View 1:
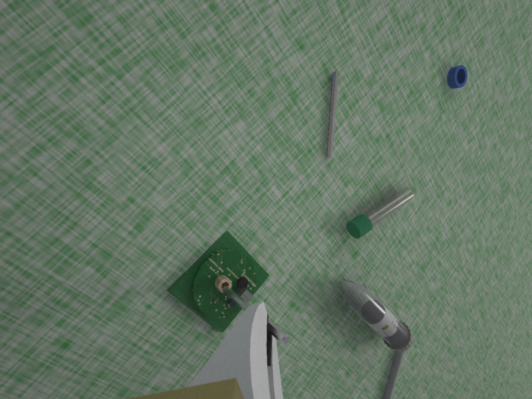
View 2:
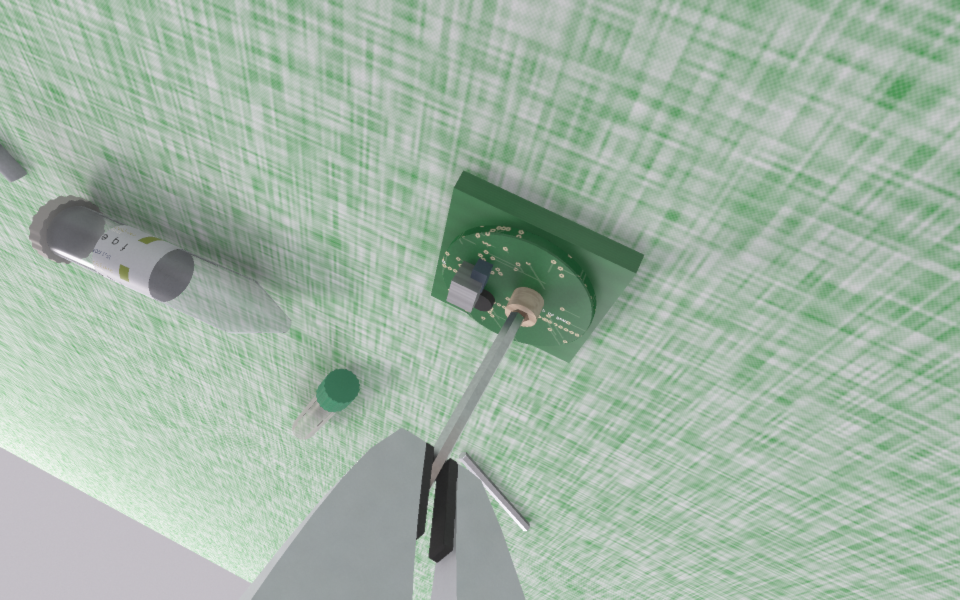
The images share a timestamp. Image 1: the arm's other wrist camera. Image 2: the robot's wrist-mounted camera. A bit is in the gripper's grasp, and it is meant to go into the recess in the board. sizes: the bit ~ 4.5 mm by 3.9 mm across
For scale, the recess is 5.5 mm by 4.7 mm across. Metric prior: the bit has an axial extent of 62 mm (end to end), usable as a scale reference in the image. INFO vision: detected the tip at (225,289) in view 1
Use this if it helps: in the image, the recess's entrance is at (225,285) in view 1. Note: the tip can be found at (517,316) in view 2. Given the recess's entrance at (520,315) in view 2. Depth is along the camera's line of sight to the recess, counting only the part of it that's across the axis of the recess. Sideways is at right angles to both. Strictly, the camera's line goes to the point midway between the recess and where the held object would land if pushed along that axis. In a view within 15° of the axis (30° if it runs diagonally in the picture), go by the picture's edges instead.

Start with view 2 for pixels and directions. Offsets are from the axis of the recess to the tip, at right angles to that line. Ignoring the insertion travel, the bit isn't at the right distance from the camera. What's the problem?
It's too close to the camera.
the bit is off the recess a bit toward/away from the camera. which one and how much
toward, 1.5 mm
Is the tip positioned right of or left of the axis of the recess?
left
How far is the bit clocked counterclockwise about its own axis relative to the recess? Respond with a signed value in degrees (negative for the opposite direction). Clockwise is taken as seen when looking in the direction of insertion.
-23.9
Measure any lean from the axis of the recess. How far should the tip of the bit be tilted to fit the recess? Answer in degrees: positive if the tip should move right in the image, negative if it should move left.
-2.9°
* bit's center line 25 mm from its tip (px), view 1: (245,305)
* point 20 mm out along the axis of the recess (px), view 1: (238,297)
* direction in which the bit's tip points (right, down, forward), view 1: [-0.56, -0.11, 0.82]
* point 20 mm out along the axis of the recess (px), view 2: (492,373)
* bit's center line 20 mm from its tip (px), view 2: (484,374)
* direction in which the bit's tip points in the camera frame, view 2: [0.45, -0.71, 0.54]
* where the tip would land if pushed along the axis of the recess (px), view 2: (519,311)
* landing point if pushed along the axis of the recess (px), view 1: (224,288)
